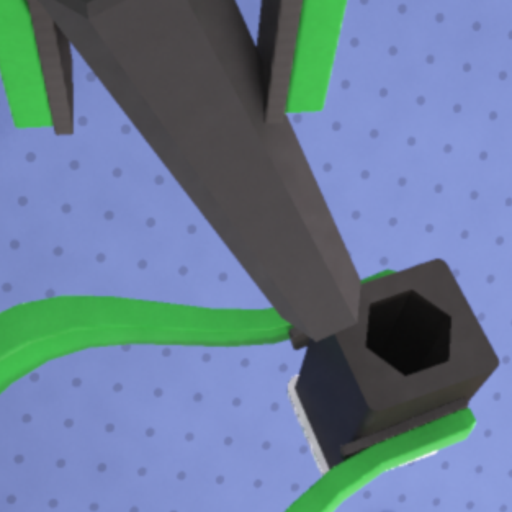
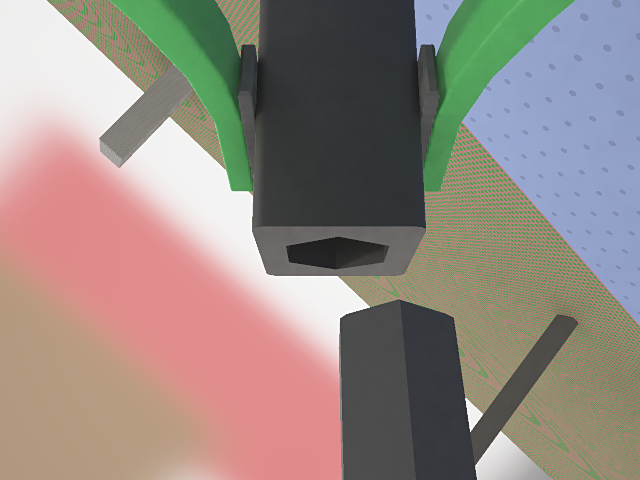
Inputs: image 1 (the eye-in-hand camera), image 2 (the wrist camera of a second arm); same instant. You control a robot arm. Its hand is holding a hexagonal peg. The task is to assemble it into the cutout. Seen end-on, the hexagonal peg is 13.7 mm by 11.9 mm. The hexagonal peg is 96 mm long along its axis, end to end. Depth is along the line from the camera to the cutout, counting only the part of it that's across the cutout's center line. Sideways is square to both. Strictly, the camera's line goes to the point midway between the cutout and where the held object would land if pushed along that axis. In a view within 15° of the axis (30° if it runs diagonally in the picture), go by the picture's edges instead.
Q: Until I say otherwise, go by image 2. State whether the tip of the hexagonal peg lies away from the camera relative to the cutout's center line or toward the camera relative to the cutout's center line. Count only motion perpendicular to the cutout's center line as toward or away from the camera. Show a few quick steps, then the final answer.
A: Image 2: tip at (393, 326), cutout at (337, 254)
Image 1: tip at (321, 300), cutout at (408, 331)
Let g be the gap along the axis, d the offset away from image 2's camera, and s the offset to the right in image 2
s ≈ 6.7 mm
In image 2 it looks 8.0 mm out along the axis: 0.96 g + 0.28 d - 0.01 s = 8.0
In image 1 it looks -2.2 mm out along the axis: 0.42 g + 0.75 d + 0.52 s = -2.2
Solving: g = 12.7 mm, d = -14.7 mm
Final answer: Toward
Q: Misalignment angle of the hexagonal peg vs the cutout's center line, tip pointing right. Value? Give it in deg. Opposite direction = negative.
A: -1
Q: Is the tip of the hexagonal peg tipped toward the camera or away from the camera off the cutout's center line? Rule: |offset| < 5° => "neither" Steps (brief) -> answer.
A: If it were straight, the hexagonal peg would be seen about 80° from end-on
It's seen about 62° from end-on
Its tail end leans 80 - 62 = 18° toward the camera, so its tip points away from the camera
Final answer: Away
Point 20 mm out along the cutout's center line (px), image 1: (435, 283)
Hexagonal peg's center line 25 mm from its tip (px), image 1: (290, 248)
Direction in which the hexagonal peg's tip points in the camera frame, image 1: [0.32, 0.35, 0.88]
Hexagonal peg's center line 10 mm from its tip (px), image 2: (400, 416)
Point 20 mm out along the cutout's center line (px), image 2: (338, 402)
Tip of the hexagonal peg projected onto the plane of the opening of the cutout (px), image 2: (389, 217)
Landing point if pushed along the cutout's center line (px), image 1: (312, 330)
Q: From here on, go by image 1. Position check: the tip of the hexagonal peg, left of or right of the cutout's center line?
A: Left
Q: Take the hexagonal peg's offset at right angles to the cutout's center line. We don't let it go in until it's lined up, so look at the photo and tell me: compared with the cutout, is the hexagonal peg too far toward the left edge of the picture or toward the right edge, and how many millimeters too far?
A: Toward the left edge, 14.6 mm
